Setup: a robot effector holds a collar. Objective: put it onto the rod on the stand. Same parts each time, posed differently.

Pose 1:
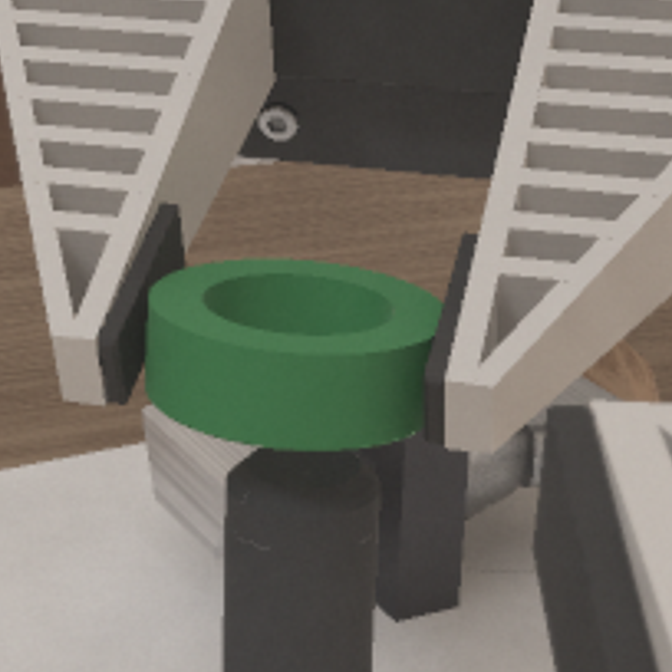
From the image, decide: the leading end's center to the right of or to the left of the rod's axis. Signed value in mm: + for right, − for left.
-1

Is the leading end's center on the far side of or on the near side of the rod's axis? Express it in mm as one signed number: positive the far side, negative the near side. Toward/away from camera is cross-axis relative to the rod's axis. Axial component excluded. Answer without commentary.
-1

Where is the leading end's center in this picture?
[291, 395]

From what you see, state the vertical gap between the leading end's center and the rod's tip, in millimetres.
7

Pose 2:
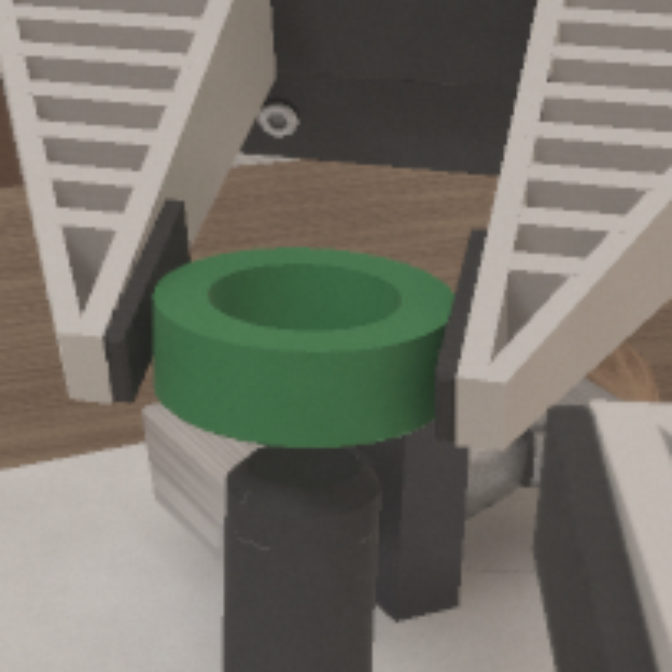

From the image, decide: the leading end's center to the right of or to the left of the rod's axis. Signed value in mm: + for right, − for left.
0

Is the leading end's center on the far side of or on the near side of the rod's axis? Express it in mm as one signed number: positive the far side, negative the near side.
-2

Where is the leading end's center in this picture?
[302, 387]

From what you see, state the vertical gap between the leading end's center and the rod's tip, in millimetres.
9

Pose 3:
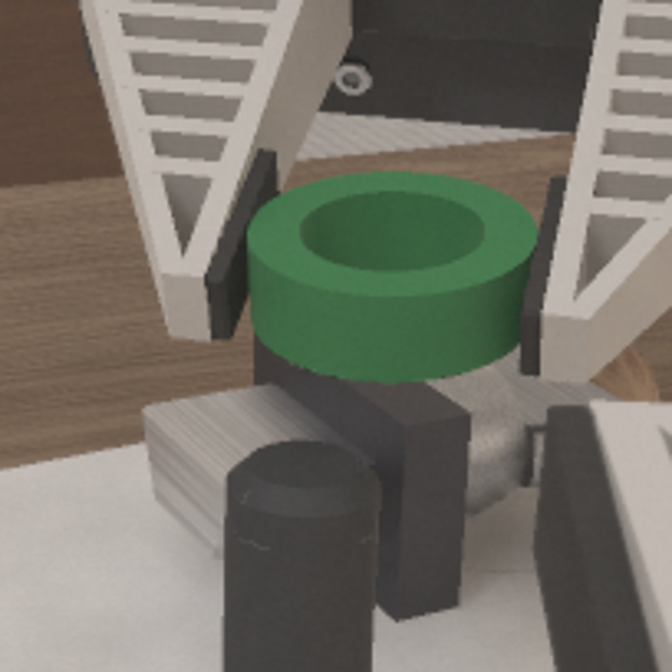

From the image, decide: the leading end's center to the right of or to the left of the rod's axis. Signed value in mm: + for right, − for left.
8

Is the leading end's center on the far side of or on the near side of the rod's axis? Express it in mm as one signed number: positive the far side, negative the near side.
9

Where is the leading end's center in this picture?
[391, 314]

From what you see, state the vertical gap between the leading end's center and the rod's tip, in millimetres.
12

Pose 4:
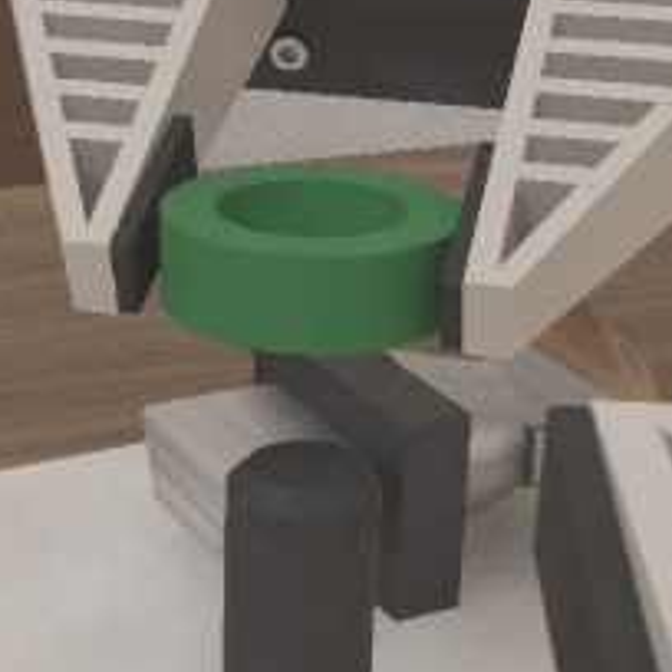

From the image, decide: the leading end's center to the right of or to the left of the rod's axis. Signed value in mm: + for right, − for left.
0

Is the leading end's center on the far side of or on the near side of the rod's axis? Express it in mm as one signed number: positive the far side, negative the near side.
0

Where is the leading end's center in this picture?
[309, 301]

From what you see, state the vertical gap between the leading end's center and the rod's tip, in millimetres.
16

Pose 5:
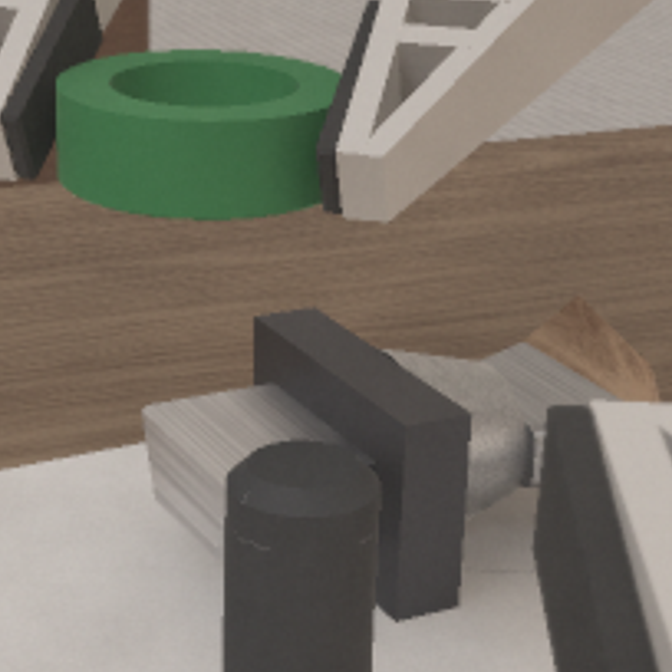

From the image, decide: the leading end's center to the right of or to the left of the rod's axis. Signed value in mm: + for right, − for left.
-10

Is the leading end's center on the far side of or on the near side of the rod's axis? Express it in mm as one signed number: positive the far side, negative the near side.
9

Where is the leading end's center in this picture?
[203, 176]

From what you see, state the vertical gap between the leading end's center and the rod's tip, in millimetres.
26

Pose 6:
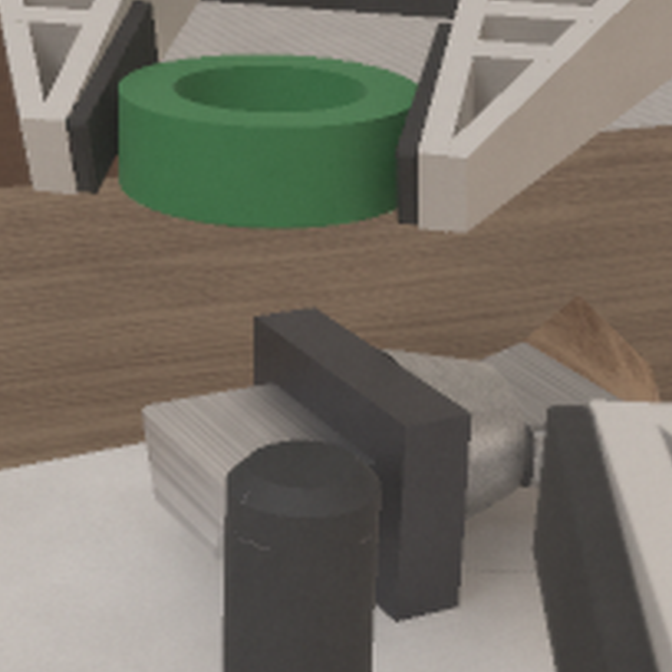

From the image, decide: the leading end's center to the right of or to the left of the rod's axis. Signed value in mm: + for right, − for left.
-4

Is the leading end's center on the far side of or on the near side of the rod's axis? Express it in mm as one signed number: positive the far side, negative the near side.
4

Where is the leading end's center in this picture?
[268, 184]

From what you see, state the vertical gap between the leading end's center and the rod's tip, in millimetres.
26

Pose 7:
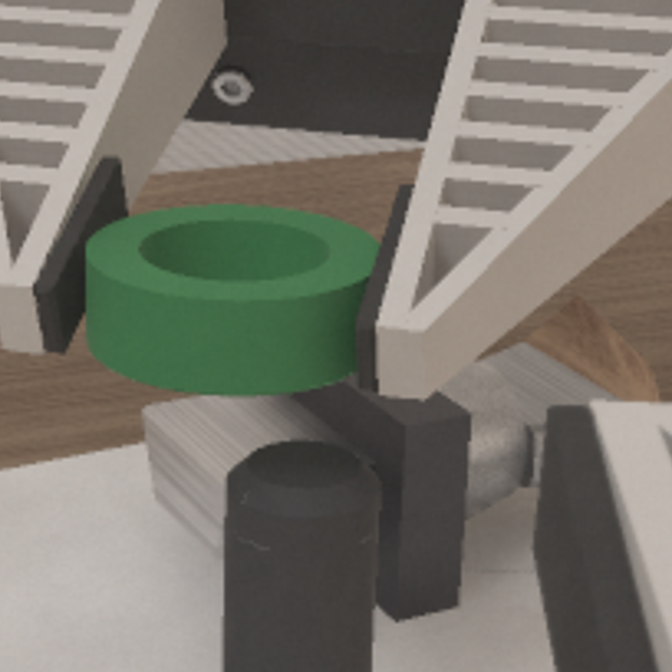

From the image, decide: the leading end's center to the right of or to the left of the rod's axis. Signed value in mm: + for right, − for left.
-7

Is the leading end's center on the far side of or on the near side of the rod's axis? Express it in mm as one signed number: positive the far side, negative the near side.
2

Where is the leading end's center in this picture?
[233, 340]

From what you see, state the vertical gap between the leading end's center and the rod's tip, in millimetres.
12

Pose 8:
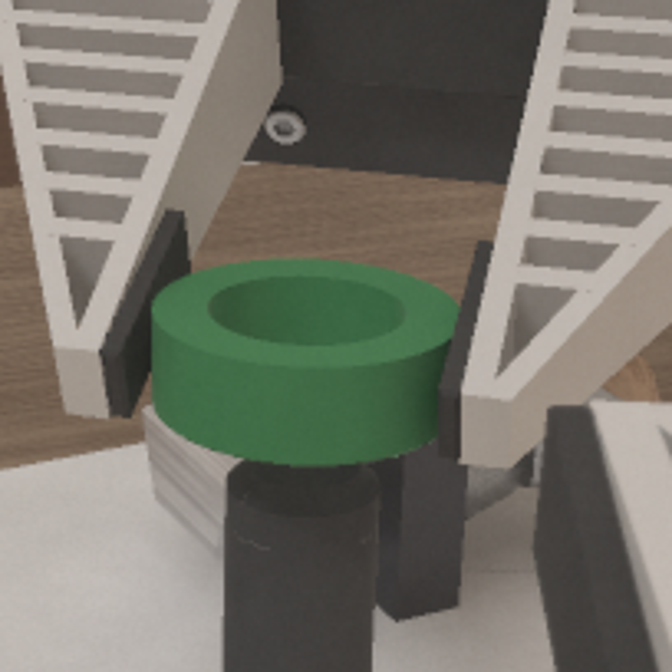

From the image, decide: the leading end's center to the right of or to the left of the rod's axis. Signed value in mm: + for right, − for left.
0

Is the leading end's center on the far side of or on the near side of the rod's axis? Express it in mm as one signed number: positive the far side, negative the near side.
-6

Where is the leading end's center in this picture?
[303, 402]

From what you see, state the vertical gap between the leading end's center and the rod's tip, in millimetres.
9
